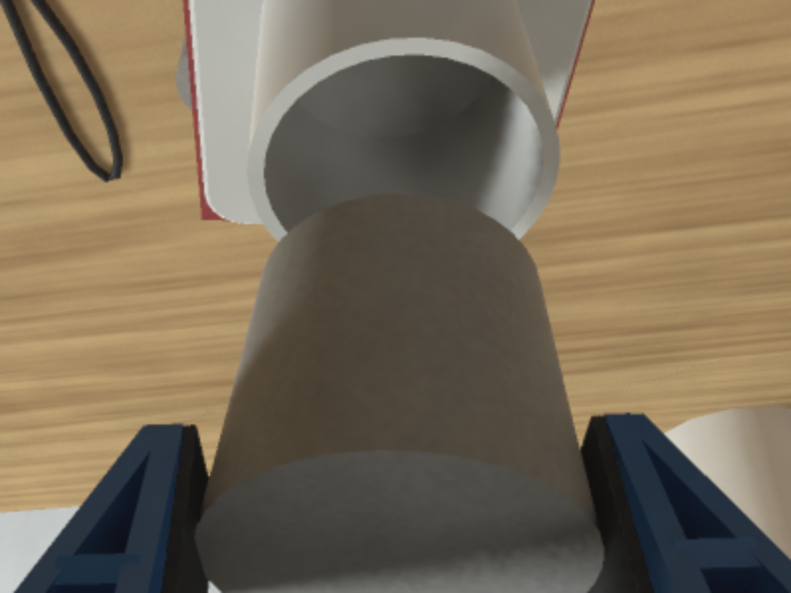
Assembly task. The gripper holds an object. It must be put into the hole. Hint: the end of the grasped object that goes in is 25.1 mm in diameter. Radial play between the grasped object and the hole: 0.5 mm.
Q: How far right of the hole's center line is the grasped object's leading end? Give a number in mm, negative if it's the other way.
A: -1
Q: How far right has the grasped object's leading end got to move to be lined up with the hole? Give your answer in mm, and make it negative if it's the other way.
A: 1
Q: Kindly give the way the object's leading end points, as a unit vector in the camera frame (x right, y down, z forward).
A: [0.05, -0.72, 0.69]
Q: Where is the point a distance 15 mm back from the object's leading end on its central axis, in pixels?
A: x=397, y=451
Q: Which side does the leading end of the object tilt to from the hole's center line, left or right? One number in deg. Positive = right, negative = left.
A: 4.0
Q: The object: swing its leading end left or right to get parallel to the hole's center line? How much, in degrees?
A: 4.0° left
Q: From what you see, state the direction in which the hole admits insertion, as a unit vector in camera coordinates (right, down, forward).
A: [-0.02, -0.73, 0.68]
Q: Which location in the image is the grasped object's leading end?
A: x=399, y=303
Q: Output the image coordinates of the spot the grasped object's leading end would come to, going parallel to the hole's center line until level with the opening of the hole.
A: x=390, y=199
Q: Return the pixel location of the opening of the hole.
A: x=403, y=178
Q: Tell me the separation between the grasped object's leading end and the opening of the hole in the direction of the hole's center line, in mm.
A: 14
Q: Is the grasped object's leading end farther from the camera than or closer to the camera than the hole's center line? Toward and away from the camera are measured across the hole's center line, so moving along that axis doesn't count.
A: Farther
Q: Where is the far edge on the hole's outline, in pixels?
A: x=411, y=275
